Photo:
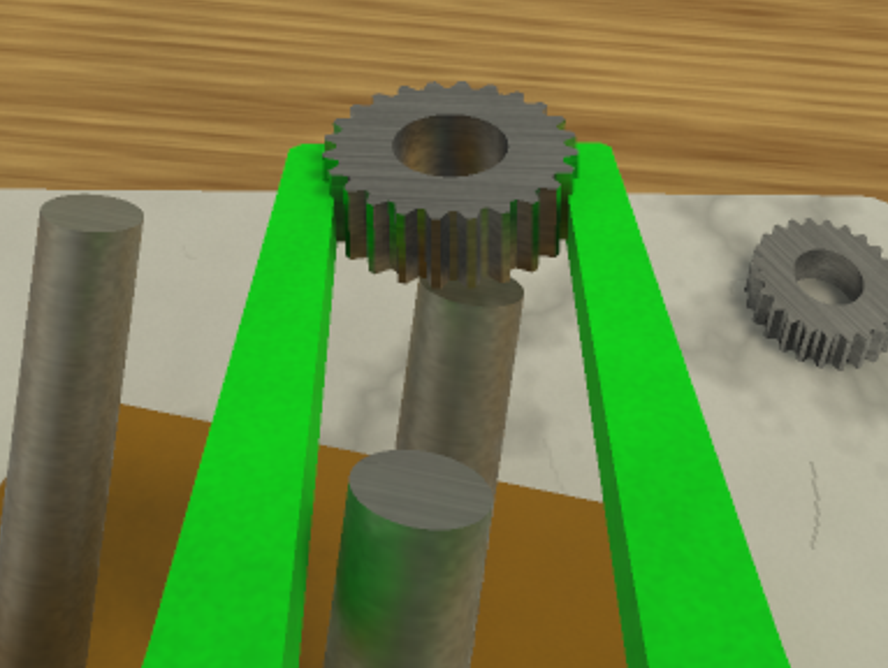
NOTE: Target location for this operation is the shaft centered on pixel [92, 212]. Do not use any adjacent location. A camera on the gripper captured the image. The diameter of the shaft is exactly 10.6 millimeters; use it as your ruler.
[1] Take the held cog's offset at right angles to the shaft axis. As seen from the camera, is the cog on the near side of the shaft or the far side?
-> near

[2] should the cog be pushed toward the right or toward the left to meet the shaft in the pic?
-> toward the left

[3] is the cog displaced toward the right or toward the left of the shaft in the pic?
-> toward the right

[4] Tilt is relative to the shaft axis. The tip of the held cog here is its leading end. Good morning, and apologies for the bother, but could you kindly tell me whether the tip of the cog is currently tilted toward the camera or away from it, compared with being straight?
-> Away

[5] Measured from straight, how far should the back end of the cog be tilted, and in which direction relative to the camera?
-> 14°, away from the camera

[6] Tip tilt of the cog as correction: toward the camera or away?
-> As correction, the tip should be tilted 14° toward the camera.

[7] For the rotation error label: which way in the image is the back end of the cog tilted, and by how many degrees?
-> Left, 9°

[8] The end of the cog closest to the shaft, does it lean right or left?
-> It leans right.

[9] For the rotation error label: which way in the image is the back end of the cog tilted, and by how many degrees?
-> Left, 9°
